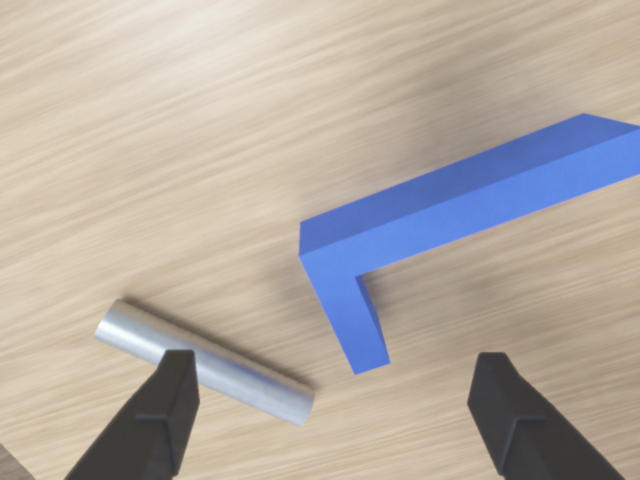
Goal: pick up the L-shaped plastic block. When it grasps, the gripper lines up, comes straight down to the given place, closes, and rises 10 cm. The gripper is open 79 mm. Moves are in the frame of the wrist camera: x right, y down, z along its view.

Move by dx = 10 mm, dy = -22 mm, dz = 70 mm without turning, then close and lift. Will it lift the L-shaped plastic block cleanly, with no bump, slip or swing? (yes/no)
yes

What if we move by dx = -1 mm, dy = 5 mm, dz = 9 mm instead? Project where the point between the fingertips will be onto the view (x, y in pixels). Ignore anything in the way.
[330, 385]

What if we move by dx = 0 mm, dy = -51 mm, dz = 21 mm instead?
[334, 206]

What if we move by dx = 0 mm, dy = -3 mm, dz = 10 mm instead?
[335, 358]
